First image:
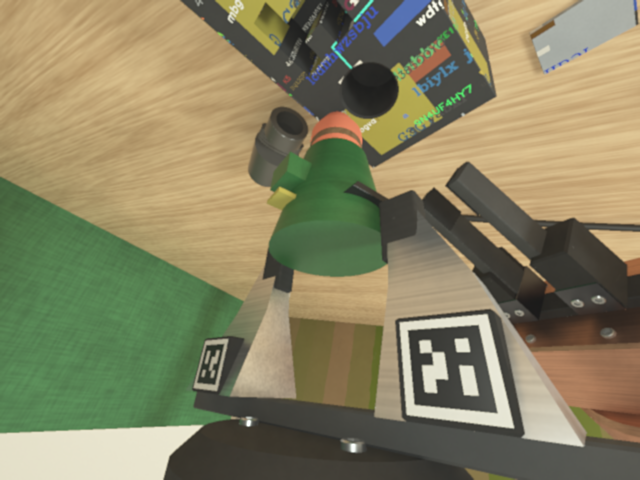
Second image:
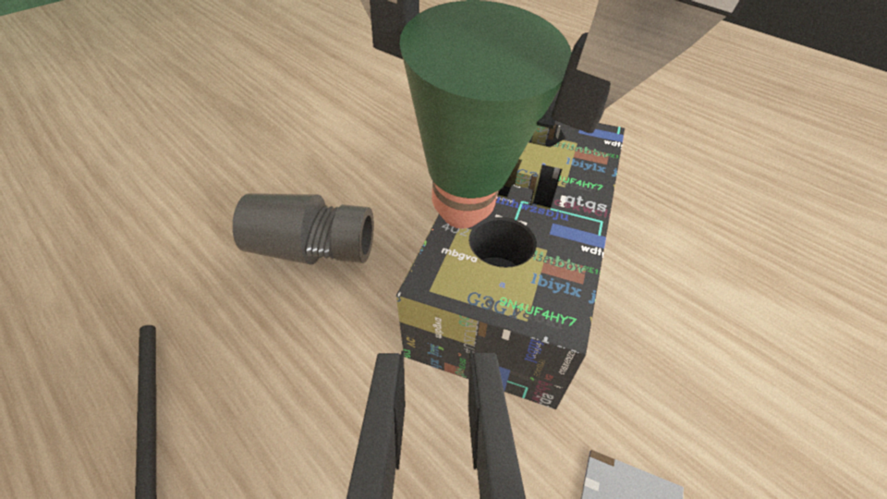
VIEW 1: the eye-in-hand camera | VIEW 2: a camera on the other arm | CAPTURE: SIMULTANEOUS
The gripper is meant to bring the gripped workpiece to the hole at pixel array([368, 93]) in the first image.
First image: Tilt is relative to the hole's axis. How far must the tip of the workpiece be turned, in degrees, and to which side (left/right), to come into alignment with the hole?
7 degrees, right

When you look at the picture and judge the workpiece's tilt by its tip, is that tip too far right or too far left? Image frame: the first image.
The tip is too far left.

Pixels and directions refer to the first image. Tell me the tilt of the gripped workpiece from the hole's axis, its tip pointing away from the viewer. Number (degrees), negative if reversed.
1

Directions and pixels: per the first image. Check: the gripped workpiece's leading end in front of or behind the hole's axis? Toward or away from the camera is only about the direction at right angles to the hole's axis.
behind

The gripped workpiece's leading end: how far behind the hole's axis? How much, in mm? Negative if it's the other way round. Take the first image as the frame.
13.3
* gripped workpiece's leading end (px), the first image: [337, 124]
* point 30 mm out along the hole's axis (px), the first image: [360, 140]
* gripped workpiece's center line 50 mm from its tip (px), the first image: [332, 212]
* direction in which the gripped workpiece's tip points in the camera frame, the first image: [0.06, -0.87, 0.48]
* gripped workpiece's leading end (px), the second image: [461, 213]
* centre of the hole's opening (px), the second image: [502, 240]
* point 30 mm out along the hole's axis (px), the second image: [512, 180]
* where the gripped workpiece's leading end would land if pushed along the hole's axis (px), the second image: [460, 227]
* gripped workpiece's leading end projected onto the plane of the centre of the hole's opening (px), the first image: [339, 115]
